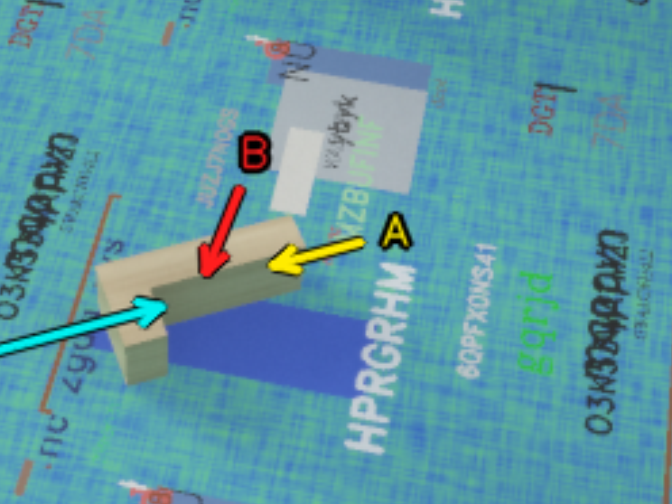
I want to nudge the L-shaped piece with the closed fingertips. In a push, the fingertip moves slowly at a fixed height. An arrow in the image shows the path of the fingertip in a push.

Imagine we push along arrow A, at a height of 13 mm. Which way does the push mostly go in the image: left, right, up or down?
left

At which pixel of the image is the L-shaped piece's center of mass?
[187, 290]

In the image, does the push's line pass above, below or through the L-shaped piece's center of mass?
Through it

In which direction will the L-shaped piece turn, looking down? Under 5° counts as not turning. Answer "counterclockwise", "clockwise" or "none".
none
